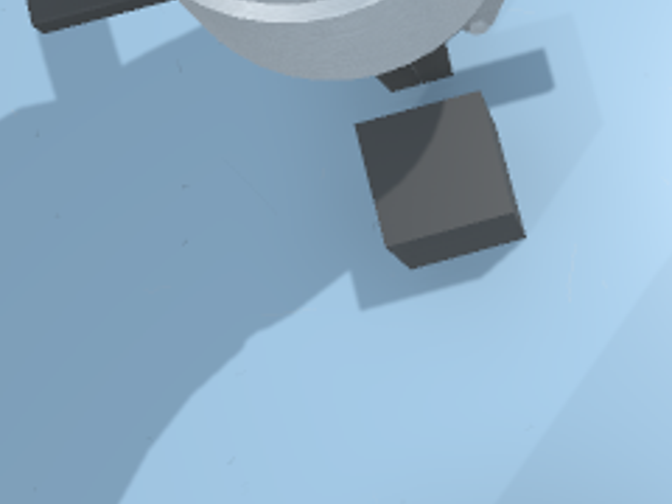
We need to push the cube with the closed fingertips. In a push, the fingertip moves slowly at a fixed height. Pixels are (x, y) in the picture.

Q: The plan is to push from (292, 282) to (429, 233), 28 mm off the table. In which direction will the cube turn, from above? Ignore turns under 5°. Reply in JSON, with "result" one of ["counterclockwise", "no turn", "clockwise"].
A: {"result": "counterclockwise"}
